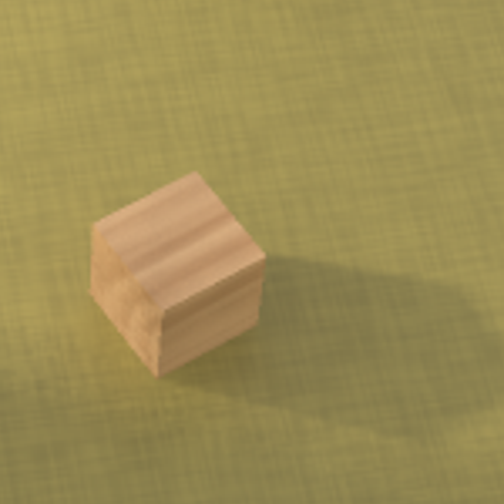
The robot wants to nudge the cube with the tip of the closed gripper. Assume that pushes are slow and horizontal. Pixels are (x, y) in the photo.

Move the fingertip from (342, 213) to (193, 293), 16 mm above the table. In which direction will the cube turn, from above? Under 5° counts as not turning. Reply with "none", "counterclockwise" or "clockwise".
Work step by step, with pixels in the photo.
In the photo, it goes mostly left.
The center of mass is at (176, 275).
The push's line passes below the center of mass.
Pushing left, below the center of mass, turns it clockwise.
Answer: clockwise
